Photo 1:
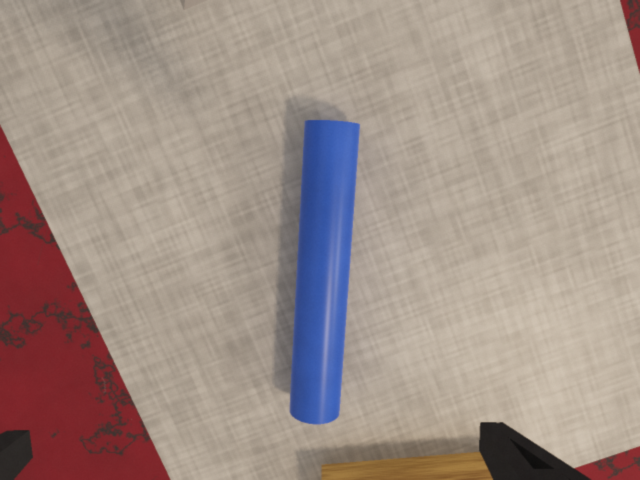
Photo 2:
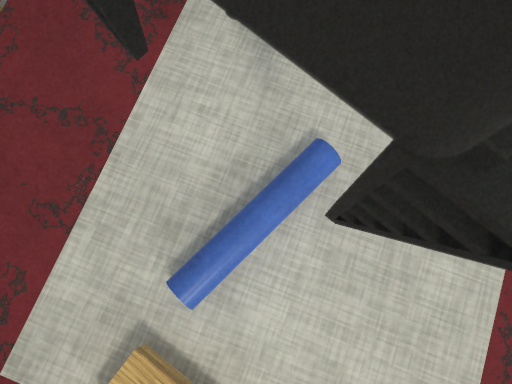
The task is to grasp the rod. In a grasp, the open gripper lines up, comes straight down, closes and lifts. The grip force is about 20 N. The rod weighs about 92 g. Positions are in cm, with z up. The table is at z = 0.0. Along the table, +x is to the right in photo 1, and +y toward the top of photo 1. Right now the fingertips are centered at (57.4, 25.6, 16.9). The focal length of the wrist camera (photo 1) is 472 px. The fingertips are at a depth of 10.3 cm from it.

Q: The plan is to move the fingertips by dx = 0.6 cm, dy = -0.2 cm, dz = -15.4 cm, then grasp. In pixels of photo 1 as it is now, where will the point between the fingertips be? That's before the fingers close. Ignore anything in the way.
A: (305, 279)

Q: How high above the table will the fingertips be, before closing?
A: 1.5 cm

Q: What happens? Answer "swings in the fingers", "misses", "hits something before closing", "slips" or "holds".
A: holds

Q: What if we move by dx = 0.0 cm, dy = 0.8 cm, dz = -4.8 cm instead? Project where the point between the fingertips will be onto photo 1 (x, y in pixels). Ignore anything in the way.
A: (275, 329)

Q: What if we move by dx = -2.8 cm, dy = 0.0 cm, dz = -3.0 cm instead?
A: (170, 377)

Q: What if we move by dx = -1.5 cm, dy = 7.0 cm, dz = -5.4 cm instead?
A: (225, 130)

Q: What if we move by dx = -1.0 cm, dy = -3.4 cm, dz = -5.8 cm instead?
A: (252, 435)

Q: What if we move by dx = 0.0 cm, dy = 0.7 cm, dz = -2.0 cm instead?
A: (264, 369)

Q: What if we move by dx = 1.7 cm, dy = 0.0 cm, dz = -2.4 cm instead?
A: (329, 388)
